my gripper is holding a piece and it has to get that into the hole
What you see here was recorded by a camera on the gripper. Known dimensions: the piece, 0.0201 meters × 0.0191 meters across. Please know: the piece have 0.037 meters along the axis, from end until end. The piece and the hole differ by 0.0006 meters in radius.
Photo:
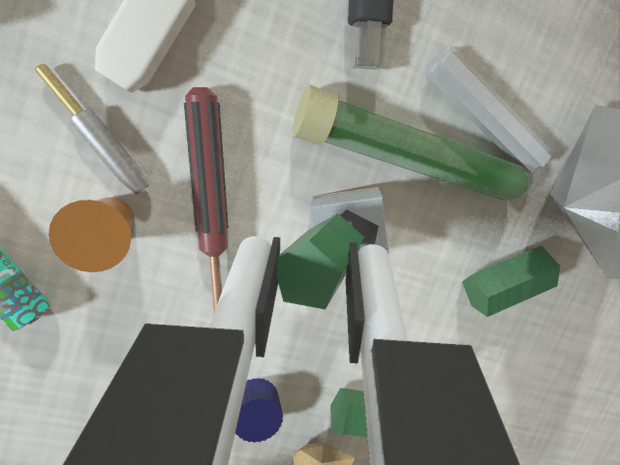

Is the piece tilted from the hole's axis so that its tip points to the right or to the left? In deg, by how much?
Right, 11 degrees
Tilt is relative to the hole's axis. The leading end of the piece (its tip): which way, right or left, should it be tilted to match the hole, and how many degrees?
Left, 11°
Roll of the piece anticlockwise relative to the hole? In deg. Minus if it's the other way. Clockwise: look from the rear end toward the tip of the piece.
-13
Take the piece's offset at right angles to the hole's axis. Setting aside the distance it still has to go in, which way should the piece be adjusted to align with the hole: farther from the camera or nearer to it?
Farther
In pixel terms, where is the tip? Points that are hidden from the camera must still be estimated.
(335,242)
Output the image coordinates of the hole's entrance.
(350,238)
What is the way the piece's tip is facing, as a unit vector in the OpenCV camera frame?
[0.25, -0.25, 0.93]
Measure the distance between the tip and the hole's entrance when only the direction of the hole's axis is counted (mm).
7 mm
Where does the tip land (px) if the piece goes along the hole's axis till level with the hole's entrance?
(335,236)
